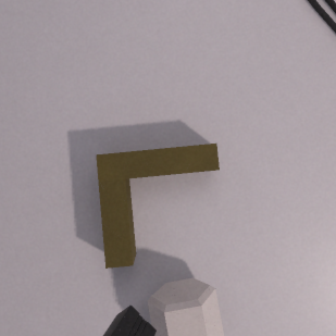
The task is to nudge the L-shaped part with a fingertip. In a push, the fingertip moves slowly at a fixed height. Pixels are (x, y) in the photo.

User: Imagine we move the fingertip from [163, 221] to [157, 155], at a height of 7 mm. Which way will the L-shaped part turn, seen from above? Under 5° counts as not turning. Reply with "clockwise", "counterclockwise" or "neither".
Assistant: counterclockwise

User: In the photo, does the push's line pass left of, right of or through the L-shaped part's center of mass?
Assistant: Right of it

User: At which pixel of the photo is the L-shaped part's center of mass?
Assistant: [141, 185]
